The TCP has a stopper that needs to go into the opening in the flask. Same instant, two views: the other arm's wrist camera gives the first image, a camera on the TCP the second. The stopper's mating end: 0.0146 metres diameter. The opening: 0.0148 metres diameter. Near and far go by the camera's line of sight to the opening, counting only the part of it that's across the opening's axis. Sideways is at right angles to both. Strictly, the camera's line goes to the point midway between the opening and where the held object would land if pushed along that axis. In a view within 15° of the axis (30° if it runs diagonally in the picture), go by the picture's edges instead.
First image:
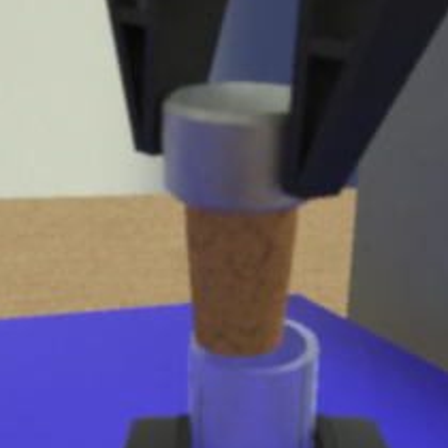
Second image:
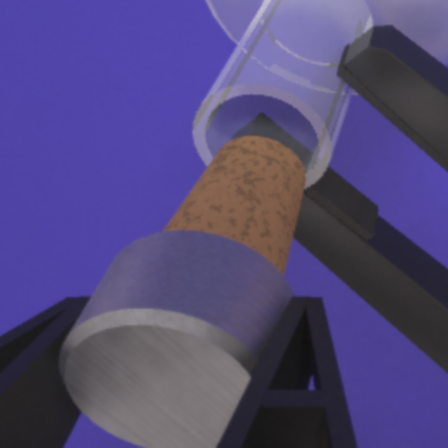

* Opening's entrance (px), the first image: (253,341)
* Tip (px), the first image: (237,336)
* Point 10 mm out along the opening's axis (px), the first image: (255,275)
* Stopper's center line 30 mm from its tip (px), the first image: (243,122)
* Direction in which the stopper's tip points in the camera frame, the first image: [-0.01, 0.95, 0.30]
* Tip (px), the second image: (259,173)
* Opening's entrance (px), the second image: (262,142)
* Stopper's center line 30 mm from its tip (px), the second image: (175,364)
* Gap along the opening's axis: 2.1 mm
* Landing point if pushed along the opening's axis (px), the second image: (264,163)
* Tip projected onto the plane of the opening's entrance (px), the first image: (237,350)
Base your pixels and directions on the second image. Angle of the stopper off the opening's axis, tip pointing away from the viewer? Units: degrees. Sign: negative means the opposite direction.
0
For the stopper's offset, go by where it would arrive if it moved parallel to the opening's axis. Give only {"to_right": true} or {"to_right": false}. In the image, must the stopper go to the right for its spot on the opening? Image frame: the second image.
{"to_right": false}
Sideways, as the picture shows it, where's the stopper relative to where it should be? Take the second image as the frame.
Too far right
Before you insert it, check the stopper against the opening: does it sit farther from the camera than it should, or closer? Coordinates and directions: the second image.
Farther
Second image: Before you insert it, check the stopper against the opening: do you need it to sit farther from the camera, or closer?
Closer
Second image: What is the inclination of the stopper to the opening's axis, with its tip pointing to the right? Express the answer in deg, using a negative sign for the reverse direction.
0
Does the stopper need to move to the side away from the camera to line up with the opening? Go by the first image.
Yes
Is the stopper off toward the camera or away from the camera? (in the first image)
toward the camera
